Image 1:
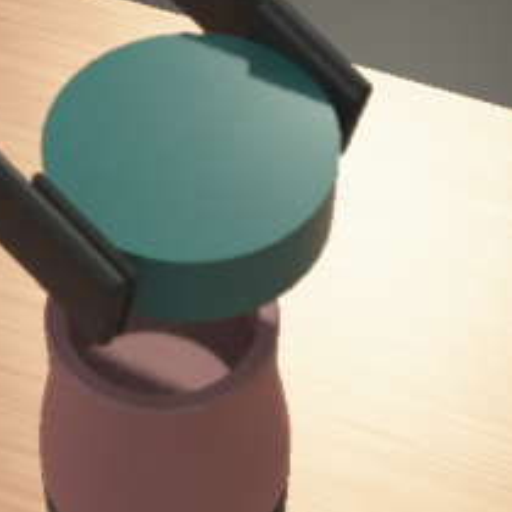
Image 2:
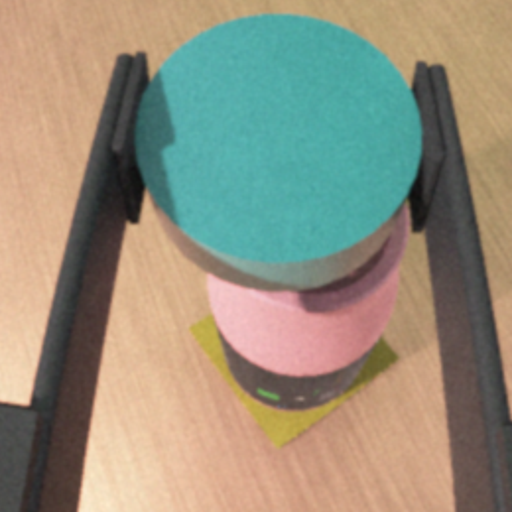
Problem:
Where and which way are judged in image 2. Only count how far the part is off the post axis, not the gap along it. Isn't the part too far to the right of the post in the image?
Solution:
No
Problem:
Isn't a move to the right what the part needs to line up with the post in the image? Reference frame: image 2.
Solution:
Yes
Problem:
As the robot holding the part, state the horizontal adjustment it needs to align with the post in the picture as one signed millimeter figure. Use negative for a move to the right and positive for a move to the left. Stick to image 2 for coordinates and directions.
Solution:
-7.6 mm
